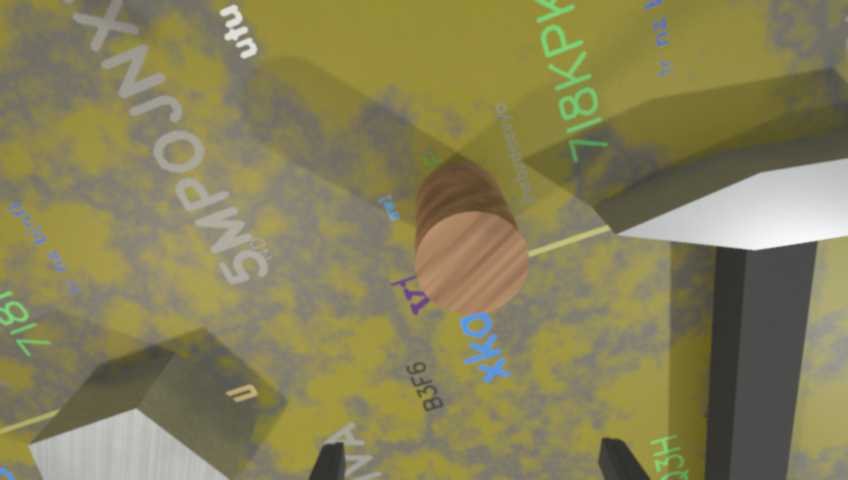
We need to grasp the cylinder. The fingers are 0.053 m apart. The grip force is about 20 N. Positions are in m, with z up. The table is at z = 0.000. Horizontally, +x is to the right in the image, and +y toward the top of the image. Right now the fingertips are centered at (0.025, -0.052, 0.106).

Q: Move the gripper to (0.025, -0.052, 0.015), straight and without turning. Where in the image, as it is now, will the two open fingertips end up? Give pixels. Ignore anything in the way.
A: (376, 262) and (521, 260)

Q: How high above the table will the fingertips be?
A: 0.015 m

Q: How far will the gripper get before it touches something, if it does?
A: All the way
